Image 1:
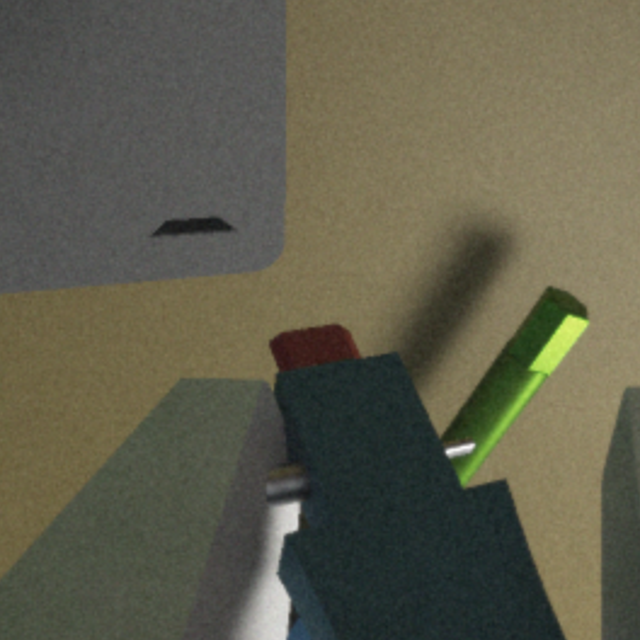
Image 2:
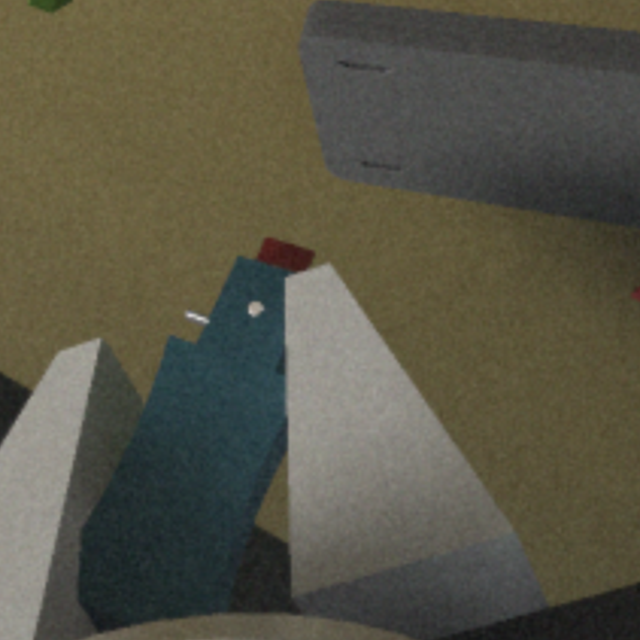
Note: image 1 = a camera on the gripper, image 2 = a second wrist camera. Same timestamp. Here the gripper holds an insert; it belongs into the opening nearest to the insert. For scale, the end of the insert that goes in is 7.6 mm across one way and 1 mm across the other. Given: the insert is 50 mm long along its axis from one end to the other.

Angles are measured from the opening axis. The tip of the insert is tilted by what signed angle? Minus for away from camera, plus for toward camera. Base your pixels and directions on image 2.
-11°

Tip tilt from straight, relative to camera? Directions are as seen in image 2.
11° away from the camera.

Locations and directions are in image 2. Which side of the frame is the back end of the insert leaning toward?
Left

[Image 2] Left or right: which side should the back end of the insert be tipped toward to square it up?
Right

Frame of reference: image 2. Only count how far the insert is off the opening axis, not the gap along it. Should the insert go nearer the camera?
Yes

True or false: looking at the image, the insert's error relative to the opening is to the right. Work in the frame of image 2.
False
